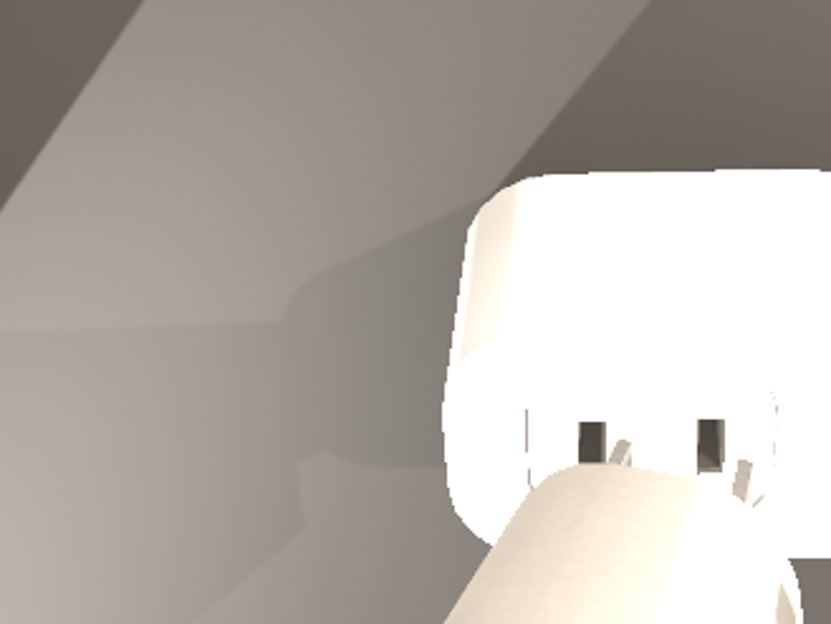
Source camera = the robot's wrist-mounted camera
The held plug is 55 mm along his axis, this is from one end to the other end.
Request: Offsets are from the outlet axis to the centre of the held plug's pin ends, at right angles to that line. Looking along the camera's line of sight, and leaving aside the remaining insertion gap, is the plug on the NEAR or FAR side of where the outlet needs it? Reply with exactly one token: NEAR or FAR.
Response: FAR

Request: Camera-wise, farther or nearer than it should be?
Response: Farther

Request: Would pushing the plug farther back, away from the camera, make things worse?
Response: Yes

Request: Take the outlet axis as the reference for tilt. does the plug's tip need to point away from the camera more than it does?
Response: no

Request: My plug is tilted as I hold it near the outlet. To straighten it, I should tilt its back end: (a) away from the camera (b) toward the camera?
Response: a

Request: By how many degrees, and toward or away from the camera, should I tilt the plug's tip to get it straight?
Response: 28 degrees, toward the camera.

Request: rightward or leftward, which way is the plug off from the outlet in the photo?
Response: rightward

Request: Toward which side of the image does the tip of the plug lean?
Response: Right
